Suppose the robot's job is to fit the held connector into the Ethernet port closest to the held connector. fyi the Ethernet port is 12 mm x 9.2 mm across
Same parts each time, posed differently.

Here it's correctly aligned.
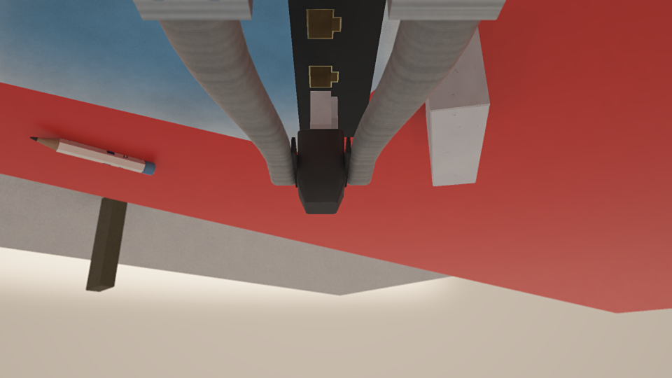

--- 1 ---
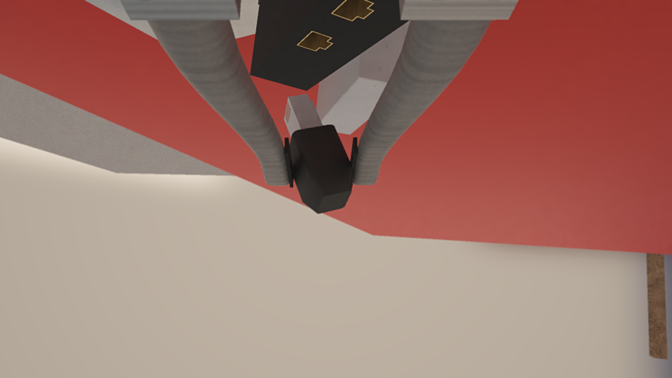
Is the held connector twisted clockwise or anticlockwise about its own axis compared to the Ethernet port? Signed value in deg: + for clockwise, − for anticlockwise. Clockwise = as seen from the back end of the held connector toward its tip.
-13.8

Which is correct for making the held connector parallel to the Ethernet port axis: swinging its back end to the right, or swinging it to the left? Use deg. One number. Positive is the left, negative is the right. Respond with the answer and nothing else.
+23.3

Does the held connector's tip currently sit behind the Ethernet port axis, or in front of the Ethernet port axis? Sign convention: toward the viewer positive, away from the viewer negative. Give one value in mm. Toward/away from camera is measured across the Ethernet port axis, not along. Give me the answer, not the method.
+2
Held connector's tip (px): [295, 106]
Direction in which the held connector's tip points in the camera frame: [-0.34, -0.83, 0.44]

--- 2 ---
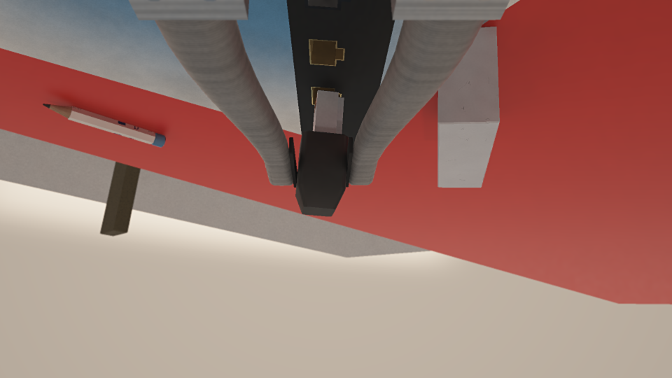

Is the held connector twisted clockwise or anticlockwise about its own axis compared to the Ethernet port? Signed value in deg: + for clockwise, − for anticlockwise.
+6.1

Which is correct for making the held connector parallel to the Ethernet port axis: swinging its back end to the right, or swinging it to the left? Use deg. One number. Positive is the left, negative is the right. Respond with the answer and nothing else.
+0.7

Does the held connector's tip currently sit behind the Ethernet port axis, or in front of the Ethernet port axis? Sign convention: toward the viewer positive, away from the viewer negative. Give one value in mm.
+3
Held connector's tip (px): [326, 98]
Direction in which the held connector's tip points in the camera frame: [0.06, -0.96, 0.28]

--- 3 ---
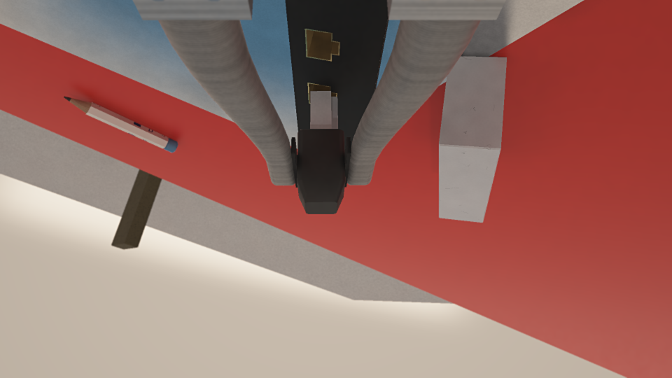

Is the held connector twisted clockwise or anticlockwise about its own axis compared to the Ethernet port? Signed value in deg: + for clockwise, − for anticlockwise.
0.0

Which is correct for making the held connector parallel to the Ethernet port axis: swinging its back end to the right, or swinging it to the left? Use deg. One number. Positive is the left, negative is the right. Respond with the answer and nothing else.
+11.5

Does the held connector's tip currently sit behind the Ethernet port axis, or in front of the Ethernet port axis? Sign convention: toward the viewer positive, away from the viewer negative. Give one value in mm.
+1
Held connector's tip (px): [320, 100]
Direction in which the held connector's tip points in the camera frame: [-0.01, -0.93, 0.38]
